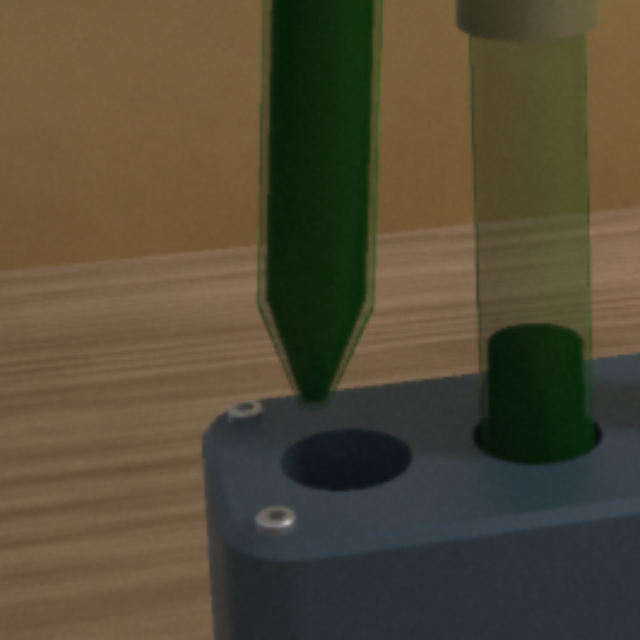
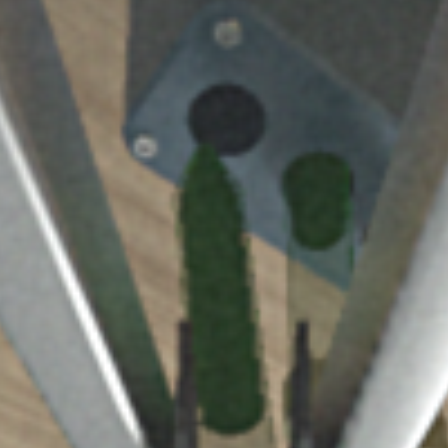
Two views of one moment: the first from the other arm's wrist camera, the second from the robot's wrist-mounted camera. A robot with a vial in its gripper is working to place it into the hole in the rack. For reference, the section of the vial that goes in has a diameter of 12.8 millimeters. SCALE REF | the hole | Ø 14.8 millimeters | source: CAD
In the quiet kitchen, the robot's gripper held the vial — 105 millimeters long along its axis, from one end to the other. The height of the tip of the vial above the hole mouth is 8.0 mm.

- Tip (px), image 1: [313, 405]
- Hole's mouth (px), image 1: [346, 459]
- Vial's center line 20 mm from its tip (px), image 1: [317, 229]
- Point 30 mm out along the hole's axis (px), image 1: [334, 205]
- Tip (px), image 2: [203, 151]
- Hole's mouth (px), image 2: [226, 121]
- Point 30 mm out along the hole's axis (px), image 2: [226, 247]
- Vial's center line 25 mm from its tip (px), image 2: [215, 258]
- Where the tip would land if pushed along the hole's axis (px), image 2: [203, 118]
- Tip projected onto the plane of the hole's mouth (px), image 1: [316, 472]
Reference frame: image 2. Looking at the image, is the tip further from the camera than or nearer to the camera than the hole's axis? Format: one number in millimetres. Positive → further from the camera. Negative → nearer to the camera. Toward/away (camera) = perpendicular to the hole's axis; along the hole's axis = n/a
0
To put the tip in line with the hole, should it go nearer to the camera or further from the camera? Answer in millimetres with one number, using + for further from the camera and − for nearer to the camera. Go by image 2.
0
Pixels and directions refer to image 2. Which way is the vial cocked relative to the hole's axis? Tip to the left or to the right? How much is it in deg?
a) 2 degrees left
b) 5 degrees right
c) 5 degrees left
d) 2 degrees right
c
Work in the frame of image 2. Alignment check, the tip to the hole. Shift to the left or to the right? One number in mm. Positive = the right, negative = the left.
4
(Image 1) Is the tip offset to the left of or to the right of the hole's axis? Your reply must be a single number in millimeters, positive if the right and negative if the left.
-3
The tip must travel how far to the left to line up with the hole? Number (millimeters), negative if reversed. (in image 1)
-3
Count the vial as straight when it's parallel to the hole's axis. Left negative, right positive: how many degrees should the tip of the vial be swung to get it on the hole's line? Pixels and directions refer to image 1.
4°
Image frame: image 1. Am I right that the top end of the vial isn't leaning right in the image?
No
